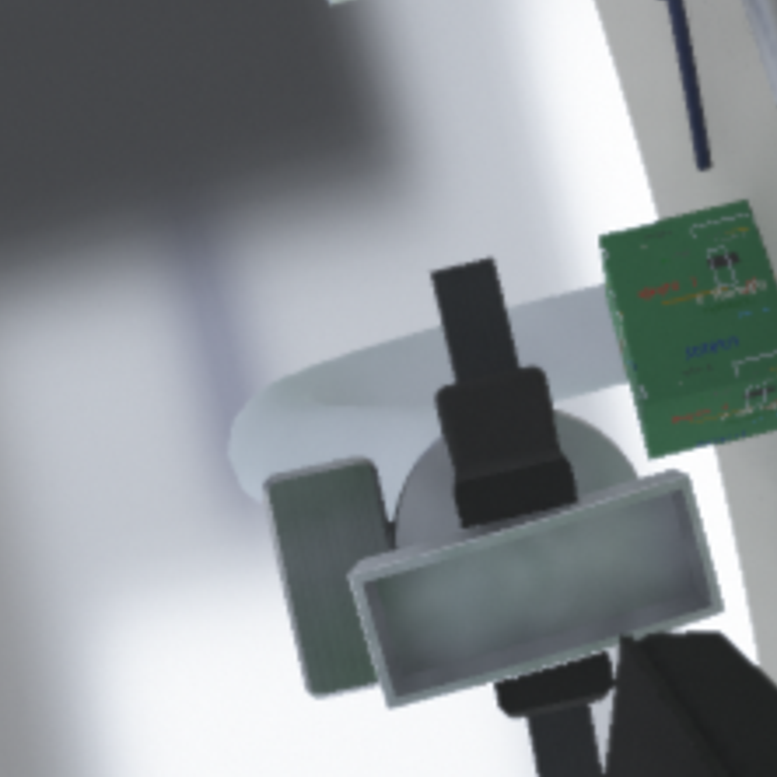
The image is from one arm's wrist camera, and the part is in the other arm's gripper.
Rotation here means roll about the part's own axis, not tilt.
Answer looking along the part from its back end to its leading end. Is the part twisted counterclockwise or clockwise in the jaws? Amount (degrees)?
clockwise, 4 degrees
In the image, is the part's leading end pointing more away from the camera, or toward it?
toward
